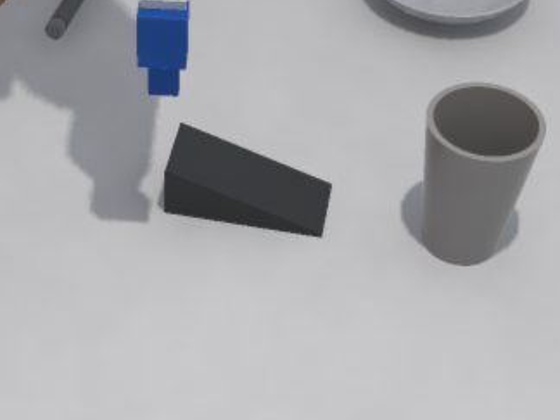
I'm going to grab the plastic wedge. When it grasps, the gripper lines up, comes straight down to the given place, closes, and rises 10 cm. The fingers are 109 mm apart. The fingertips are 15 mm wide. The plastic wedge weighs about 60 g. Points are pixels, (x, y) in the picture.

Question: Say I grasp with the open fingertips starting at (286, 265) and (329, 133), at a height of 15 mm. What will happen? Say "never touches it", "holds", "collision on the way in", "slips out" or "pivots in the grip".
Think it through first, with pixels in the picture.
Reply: Way in: clear.
Between the pads: nothing. They close 6 mm short of it.
Answer: never touches it
